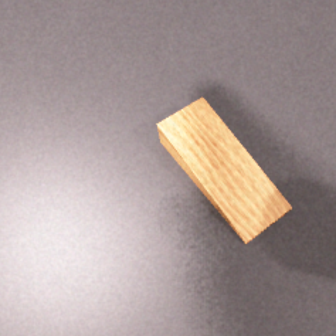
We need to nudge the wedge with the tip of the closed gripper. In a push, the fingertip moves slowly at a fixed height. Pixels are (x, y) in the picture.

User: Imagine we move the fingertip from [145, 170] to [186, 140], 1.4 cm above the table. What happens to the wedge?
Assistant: It slides, and turns clockwise by about 15° (seen from above).
